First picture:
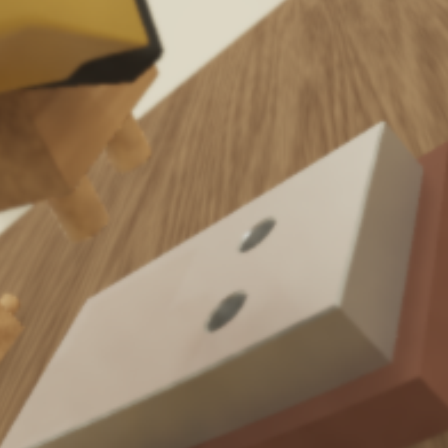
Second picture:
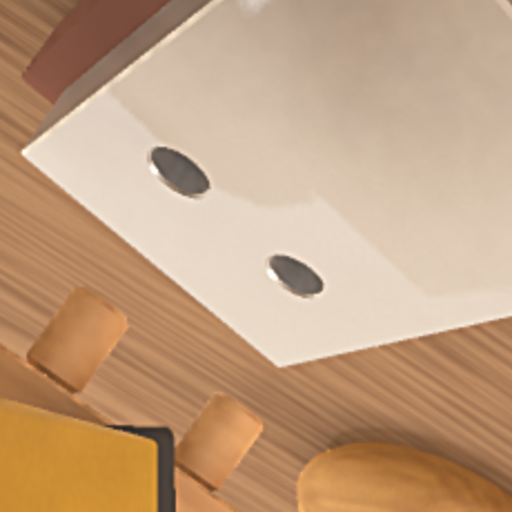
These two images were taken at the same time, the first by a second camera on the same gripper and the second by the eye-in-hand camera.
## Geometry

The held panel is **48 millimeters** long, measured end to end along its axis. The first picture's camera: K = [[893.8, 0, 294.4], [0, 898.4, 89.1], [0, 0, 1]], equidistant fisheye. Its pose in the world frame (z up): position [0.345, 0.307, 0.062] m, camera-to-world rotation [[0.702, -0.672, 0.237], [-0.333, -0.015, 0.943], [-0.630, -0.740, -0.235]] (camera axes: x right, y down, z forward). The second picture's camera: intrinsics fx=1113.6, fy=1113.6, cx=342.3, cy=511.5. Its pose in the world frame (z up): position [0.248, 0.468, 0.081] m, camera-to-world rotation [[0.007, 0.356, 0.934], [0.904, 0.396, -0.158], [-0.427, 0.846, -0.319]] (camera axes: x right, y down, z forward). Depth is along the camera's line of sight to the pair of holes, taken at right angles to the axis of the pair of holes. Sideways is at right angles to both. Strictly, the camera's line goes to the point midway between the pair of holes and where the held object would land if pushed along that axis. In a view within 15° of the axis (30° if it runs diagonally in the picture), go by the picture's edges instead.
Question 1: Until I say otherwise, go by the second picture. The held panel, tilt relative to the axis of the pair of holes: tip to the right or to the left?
right
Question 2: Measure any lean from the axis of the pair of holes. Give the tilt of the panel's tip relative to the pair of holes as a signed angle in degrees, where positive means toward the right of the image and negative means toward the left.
+5°
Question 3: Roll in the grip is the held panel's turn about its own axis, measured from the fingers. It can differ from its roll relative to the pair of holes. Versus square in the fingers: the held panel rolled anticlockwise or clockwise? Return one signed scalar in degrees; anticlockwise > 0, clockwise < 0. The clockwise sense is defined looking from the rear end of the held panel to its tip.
15
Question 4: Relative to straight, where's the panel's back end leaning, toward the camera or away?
It's leaning away from the camera.
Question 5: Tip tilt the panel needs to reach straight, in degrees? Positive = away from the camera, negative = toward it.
+17°
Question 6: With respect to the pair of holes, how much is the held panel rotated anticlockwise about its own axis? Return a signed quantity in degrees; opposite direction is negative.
2
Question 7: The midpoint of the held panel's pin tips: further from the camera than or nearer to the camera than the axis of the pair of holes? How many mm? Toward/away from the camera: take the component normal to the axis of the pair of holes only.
6.6 mm nearer
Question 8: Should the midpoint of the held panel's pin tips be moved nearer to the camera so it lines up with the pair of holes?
no
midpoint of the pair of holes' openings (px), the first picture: (241, 270)
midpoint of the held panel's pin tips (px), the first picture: (113, 195)
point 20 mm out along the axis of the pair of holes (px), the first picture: (145, 167)
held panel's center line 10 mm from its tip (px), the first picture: (80, 133)
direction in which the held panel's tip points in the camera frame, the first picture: [0.37, 0.86, 0.35]
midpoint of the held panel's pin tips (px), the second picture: (176, 356)
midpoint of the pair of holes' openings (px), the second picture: (238, 227)
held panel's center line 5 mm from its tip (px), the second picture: (146, 396)
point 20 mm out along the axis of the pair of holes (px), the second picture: (152, 372)
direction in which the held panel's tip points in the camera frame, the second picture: [0.58, -0.82, 0.05]
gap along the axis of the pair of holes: 19.6 mm
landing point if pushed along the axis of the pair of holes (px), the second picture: (264, 207)
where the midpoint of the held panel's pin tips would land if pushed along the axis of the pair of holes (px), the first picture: (206, 293)
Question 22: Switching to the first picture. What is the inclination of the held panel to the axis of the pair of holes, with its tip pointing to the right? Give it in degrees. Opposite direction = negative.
-14
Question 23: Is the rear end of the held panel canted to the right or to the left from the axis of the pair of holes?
right
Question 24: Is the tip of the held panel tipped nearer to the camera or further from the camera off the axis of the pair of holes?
further
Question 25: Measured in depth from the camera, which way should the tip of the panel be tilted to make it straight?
Toward the camera
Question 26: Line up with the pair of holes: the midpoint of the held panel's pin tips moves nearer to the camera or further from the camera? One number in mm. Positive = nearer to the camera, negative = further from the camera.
3.4
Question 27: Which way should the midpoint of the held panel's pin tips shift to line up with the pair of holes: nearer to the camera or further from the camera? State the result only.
nearer
